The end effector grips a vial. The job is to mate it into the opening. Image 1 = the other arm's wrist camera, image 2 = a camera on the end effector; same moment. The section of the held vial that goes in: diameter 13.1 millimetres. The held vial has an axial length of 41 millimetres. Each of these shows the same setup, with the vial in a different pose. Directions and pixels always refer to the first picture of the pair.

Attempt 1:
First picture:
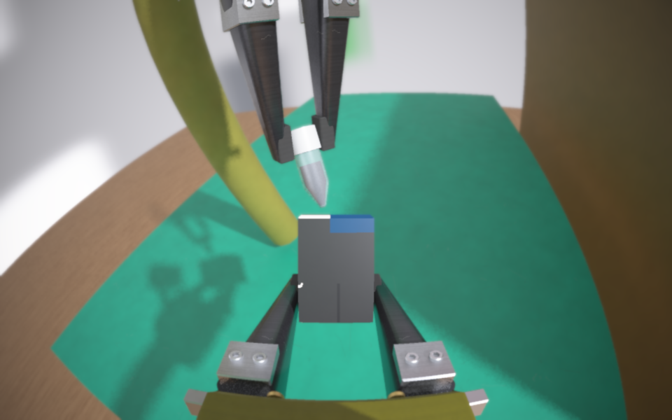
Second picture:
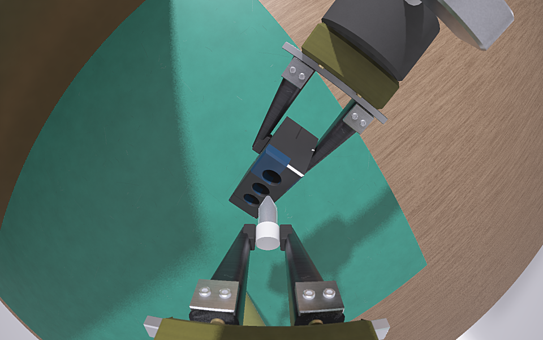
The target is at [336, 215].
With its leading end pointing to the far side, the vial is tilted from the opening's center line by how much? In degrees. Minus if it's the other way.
+14
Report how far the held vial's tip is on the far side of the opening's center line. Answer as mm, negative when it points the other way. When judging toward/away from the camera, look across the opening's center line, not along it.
+14.2
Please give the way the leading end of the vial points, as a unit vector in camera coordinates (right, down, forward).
[0.28, 0.94, 0.19]

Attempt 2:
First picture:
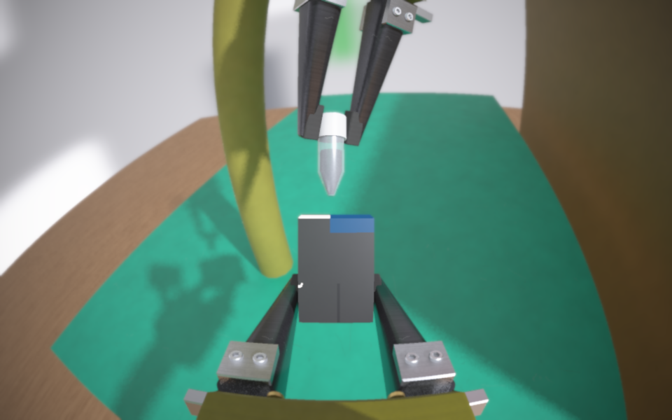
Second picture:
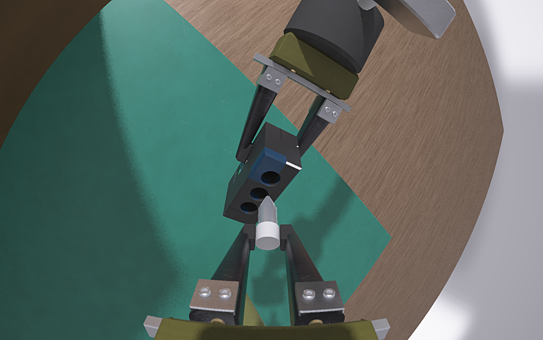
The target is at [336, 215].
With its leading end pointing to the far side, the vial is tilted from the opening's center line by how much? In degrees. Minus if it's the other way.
+1
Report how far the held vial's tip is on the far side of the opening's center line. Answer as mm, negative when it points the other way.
+9.1
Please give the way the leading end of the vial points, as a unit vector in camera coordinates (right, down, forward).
[0.00, 1.00, -0.04]

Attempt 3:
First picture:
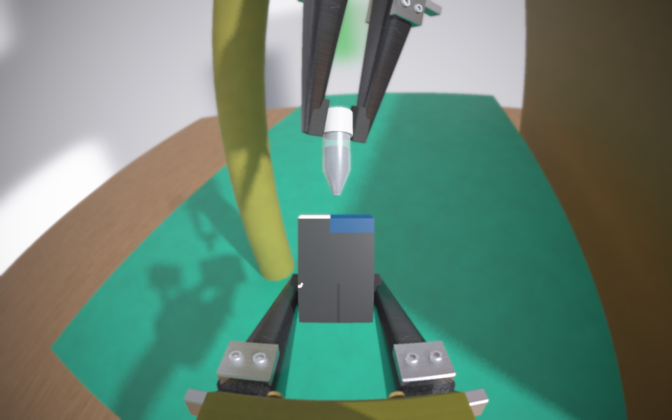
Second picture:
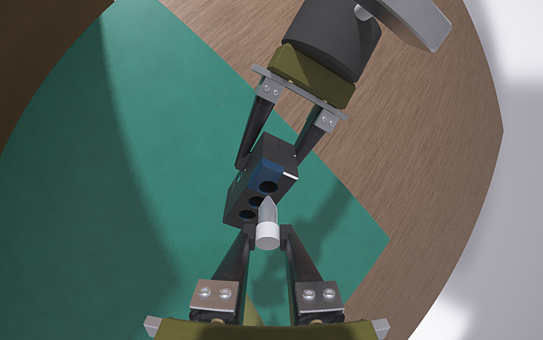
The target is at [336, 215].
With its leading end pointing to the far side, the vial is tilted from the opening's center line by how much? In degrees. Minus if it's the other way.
0
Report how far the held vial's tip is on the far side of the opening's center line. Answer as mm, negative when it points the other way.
0.0
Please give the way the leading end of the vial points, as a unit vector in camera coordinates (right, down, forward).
[0.00, 1.00, -0.05]

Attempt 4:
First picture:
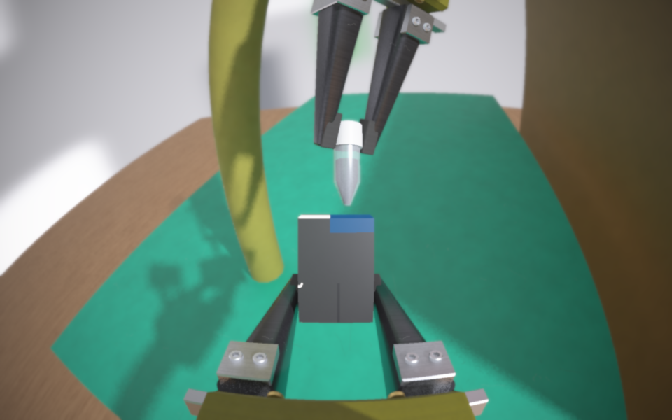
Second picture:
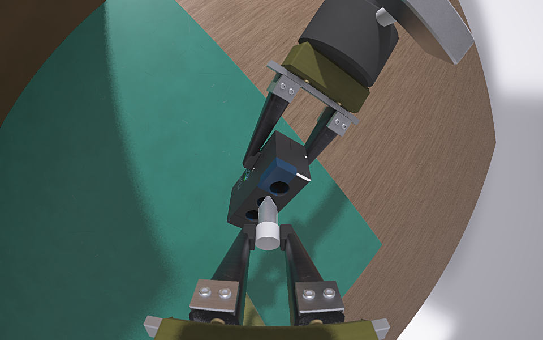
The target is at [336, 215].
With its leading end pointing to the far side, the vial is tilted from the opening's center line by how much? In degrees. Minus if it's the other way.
0
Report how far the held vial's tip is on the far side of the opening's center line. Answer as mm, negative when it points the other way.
+7.4
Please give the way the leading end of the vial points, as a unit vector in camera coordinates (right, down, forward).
[0.00, 1.00, -0.05]

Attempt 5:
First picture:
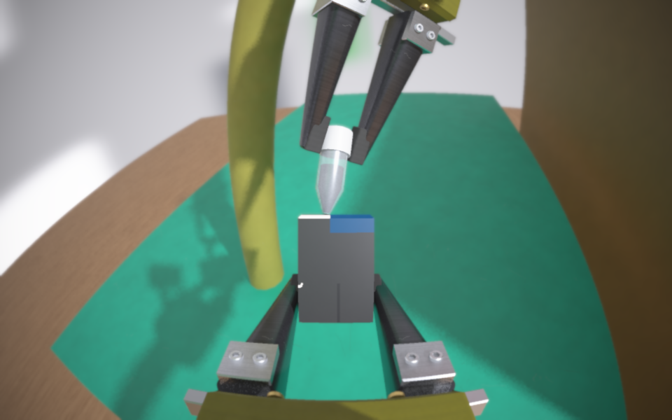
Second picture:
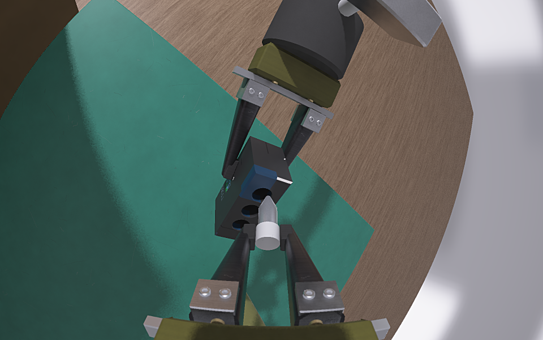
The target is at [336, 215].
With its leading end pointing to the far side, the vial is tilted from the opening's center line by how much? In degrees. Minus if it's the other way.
-4
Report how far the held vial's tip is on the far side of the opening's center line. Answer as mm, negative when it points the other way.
-0.7
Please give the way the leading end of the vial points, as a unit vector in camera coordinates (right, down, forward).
[-0.12, 0.99, -0.12]
